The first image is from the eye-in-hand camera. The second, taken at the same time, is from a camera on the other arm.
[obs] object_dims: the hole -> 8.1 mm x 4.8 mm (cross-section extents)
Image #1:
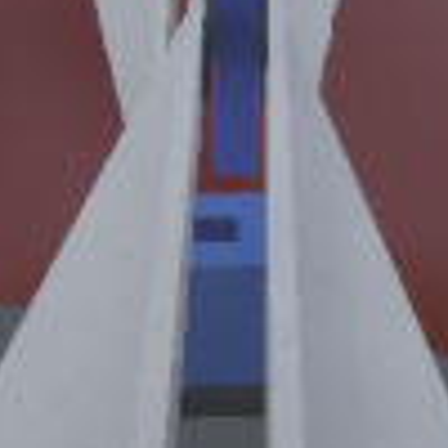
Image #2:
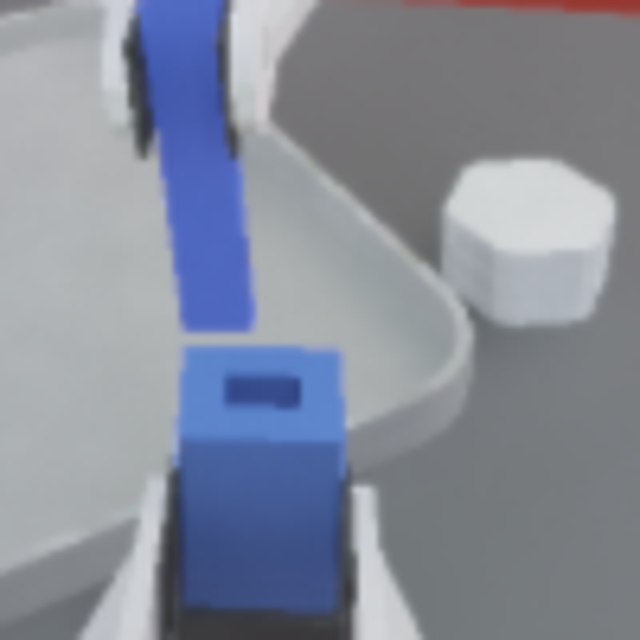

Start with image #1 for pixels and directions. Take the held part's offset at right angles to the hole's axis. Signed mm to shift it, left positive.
4.5 mm
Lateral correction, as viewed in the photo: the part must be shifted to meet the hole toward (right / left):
Left
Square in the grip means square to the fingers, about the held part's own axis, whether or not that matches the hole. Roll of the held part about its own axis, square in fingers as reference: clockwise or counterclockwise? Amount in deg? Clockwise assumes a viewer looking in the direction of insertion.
Hard to tell from this view: somewhere between 17.0° clockwise and 13.0° counterclockwise. I'd look again from closer, or from another side.
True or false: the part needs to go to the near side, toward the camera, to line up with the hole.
True
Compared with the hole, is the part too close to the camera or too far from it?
Too far
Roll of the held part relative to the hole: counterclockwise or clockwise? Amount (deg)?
Can't tell exactly from this view: probably between 22.0° clockwise and 8.0° counterclockwise. I'd look again from closer, or from another side.
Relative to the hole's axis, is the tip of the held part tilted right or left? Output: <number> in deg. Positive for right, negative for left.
-5.1
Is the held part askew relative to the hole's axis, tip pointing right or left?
Left
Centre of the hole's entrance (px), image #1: (213, 229)
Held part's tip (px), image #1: (234, 164)
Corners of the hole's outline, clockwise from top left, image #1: (189, 218), (238, 216), (239, 240), (188, 243)
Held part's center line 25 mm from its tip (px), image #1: (236, 38)
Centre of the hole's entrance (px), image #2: (261, 391)
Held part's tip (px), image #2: (219, 321)
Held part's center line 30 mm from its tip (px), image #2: (188, 61)
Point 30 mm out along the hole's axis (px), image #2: (265, 156)
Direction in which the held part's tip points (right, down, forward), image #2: [0.12, 0.87, 0.48]
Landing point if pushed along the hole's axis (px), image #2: (219, 402)
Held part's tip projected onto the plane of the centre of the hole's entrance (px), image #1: (240, 218)
